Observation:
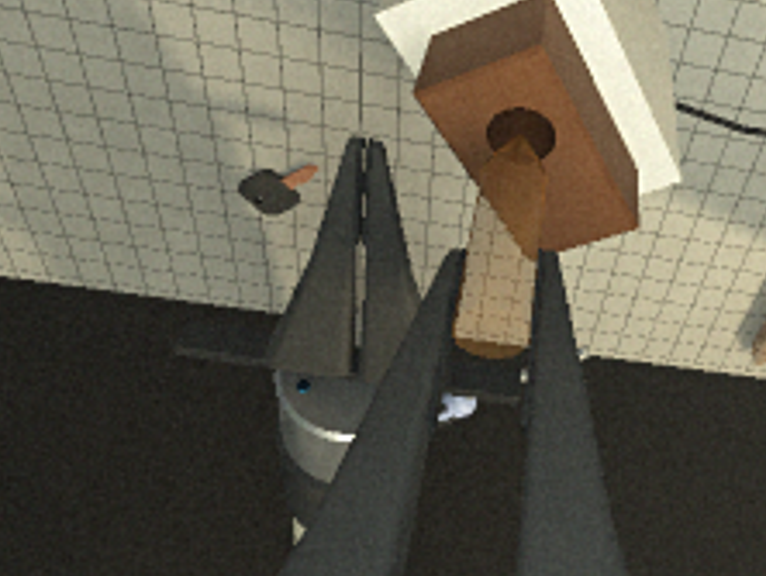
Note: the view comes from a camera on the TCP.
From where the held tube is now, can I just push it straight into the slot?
Yes. It's lined up and straight, so guide it straight in.
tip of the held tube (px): (519, 141)
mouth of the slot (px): (521, 136)
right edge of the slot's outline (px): (555, 141)
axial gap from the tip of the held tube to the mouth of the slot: 1.8 mm
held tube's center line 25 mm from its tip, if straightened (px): (509, 205)
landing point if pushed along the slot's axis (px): (519, 137)
